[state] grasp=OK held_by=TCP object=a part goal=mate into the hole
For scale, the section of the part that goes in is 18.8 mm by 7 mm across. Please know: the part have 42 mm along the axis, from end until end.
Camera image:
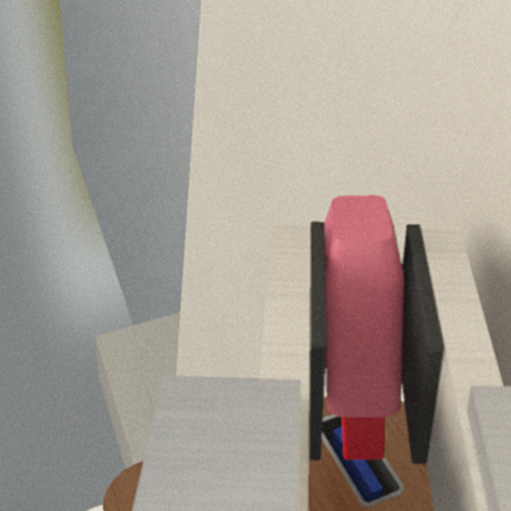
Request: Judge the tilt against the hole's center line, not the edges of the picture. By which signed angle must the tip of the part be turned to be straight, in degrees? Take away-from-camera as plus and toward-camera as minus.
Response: +8°
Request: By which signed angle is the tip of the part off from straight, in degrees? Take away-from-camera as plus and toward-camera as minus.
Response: -8°
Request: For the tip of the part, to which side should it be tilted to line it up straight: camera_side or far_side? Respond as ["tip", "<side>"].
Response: ["tip", "far_side"]
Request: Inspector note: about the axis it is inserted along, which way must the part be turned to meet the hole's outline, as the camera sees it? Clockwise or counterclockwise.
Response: counterclockwise
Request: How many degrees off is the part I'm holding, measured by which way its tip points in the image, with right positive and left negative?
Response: 5°
